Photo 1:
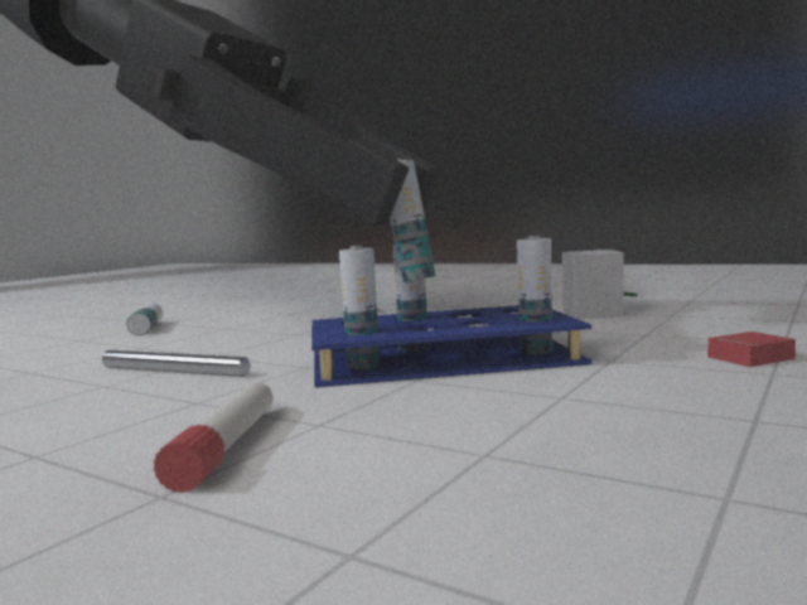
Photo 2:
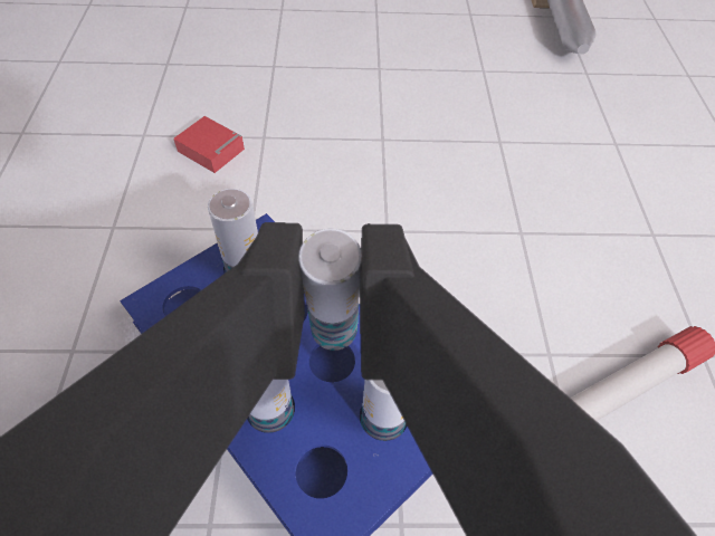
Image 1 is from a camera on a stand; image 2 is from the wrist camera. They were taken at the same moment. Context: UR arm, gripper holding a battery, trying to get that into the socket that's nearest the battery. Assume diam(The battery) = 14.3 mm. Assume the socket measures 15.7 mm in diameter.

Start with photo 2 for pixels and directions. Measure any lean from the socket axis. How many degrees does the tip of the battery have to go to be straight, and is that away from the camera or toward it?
10°, toward the camera

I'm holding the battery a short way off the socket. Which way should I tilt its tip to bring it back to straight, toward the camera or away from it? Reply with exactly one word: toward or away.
toward

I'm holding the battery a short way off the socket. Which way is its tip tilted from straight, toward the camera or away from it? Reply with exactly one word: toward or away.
away

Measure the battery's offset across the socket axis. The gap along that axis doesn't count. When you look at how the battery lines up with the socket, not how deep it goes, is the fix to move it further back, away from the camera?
No

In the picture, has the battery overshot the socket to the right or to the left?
It has overshot to the right.

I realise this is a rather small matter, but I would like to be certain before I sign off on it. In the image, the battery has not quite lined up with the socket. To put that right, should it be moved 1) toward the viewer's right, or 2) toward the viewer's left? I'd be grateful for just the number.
2
